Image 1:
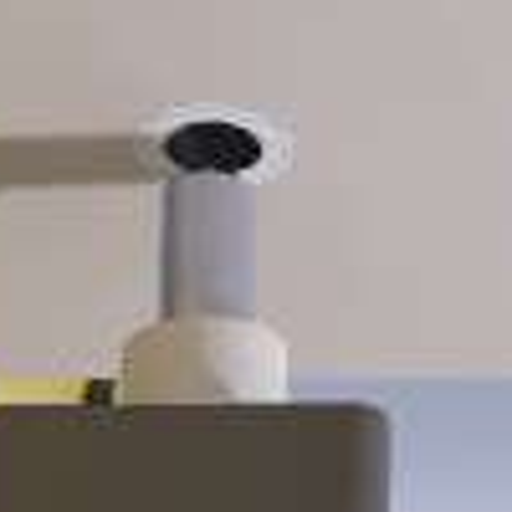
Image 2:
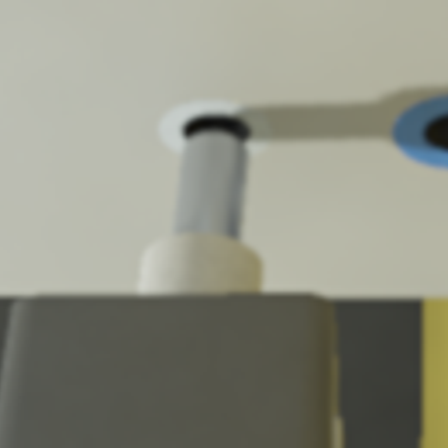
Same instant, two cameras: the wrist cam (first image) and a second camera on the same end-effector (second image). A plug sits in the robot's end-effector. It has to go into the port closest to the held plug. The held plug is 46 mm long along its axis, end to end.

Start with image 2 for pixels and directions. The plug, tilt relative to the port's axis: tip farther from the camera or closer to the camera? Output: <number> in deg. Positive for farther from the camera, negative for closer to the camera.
2.0
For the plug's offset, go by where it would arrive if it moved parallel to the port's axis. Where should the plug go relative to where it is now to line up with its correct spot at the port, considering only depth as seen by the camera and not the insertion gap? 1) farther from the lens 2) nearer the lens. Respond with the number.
1
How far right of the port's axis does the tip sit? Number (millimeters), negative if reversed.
0.1
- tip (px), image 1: (208, 183)
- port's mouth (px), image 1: (213, 148)
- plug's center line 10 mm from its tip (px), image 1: (205, 337)
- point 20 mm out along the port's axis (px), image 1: (191, 460)
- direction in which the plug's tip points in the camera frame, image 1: [-0.04, -0.80, 0.59]
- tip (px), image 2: (217, 144)
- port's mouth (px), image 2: (216, 131)
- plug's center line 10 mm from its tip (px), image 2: (205, 253)
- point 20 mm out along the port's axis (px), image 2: (201, 360)
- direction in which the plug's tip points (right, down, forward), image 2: [0.04, -0.76, 0.65]
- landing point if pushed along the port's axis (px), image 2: (218, 124)
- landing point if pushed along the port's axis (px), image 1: (210, 157)
